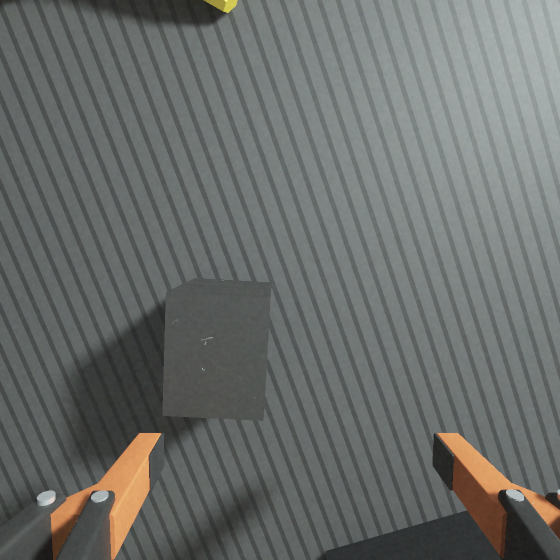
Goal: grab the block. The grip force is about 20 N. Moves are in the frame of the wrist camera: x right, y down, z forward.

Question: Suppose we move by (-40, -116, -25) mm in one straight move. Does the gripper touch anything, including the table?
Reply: No

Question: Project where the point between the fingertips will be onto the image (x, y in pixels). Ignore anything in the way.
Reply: (182, 130)

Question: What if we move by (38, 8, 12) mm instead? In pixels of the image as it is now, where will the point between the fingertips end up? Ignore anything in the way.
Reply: (386, 456)
